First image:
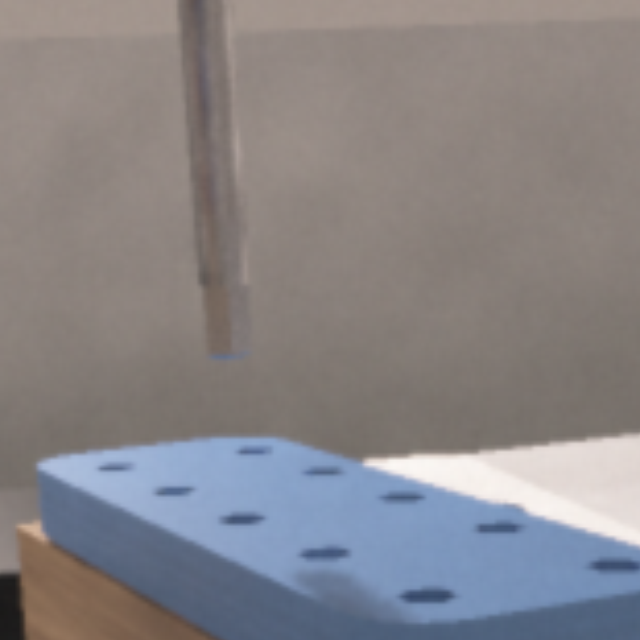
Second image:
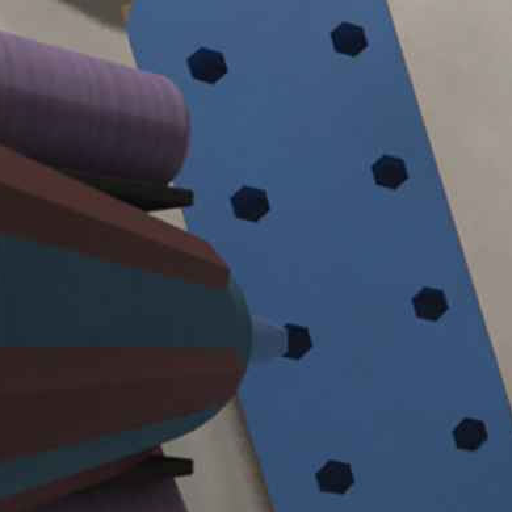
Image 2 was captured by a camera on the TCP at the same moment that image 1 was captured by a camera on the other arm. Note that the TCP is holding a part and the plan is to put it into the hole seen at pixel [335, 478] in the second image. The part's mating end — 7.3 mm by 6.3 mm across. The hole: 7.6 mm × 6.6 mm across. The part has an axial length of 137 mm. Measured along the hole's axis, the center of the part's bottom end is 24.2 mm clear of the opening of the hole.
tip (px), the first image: [229, 354]
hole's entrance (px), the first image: [325, 553]
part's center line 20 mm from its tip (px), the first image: [219, 209]
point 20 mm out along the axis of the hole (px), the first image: [320, 402]
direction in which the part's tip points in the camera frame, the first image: [0.08, 0.93, 0.37]
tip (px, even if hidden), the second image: [267, 341]
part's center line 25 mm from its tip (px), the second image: [231, 339]
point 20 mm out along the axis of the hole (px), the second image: [325, 488]
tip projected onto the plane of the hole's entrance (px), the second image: [287, 349]
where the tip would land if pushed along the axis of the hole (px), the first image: [237, 521]

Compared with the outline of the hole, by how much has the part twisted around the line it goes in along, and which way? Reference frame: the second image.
Clockwise, 17°.

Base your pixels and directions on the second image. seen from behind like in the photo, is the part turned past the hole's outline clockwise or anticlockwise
clockwise

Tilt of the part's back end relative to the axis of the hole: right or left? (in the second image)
left

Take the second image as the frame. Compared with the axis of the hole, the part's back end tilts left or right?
left

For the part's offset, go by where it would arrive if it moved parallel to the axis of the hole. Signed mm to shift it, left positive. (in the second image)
-9.1 mm

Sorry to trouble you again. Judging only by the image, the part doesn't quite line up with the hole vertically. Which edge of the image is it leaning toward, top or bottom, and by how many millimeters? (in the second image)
Top, 24.7 mm

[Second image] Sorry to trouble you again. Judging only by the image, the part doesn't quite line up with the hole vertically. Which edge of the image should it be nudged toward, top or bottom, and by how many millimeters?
Bottom, 24.7 mm

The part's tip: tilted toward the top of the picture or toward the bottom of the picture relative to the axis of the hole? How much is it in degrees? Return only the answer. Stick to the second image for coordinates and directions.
4° up

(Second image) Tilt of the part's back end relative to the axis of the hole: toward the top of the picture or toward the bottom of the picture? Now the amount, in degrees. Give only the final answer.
4° down
